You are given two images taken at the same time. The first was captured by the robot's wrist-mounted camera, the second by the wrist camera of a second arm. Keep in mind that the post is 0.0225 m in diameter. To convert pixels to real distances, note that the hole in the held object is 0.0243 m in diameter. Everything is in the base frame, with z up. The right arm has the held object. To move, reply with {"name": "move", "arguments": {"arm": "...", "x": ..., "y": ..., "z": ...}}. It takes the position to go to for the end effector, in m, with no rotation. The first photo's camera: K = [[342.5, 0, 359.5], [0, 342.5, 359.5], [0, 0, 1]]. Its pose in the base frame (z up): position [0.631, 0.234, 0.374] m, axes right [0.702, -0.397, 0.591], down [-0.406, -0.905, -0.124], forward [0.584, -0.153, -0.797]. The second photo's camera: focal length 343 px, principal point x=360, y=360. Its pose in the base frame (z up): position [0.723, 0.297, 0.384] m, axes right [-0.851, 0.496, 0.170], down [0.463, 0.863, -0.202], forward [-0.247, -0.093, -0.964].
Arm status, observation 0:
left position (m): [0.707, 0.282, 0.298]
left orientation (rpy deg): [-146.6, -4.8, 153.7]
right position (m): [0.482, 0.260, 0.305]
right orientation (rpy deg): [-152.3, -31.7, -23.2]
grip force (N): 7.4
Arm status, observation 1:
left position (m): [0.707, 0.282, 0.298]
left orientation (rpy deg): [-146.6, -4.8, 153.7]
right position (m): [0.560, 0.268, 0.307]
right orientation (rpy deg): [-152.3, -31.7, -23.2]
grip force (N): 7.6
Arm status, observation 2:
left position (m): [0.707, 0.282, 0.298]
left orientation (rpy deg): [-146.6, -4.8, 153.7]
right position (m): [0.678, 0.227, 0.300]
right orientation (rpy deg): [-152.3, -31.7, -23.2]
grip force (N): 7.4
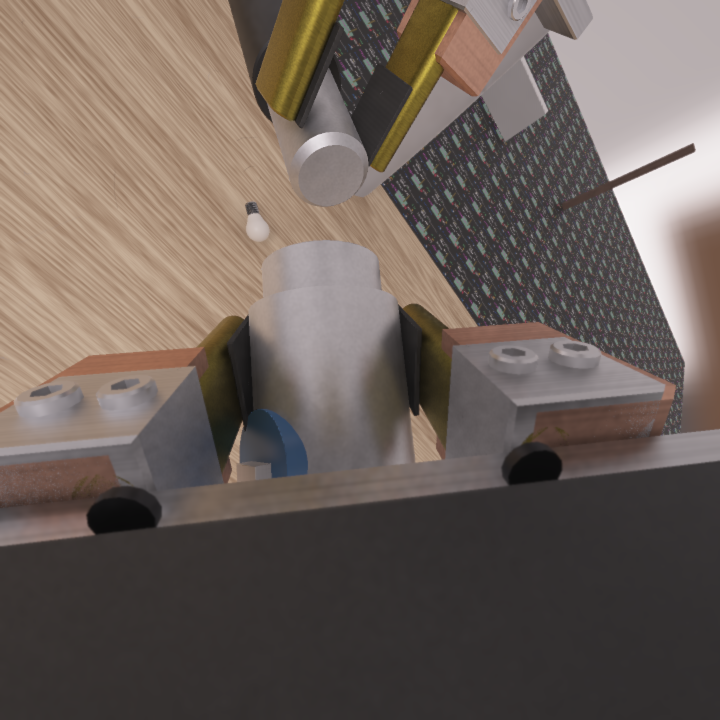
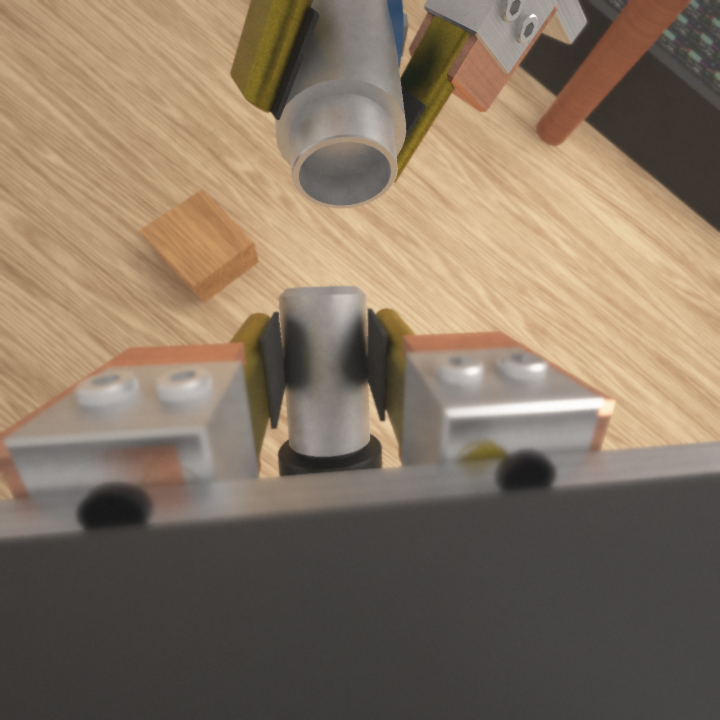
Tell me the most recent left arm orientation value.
[-146.6, -4.8, 153.7]

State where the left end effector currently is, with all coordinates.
[0.707, 0.282, 0.298]

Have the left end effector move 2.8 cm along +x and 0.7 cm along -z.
{"name": "move", "arguments": {"arm": "left", "x": 0.735, "y": 0.282, "z": 0.291}}
